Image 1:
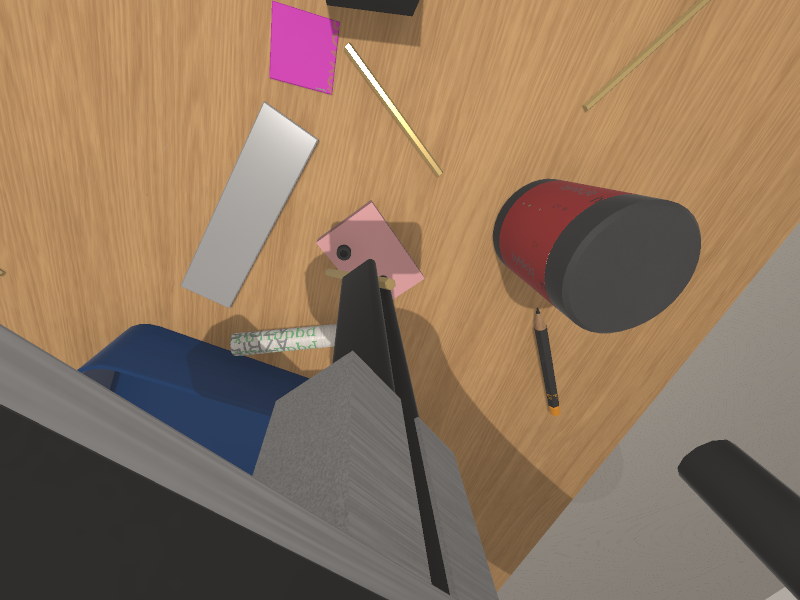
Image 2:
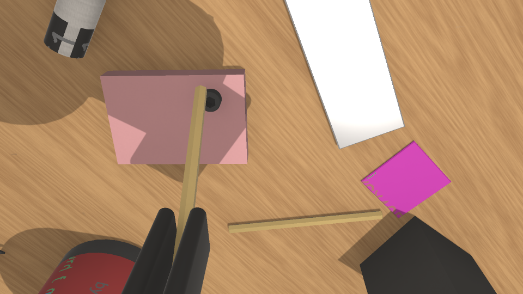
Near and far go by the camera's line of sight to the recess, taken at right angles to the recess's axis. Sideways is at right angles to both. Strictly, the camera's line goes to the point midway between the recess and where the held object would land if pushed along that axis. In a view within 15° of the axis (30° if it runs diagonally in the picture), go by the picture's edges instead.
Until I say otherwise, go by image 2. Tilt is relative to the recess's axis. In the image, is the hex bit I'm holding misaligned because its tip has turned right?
No
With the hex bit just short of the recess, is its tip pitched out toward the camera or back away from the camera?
Out toward the camera
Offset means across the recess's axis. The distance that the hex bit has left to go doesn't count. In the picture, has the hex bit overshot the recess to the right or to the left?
It has overshot to the left.
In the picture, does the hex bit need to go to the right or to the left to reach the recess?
It needs to go to the right.
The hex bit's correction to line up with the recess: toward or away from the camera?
Away
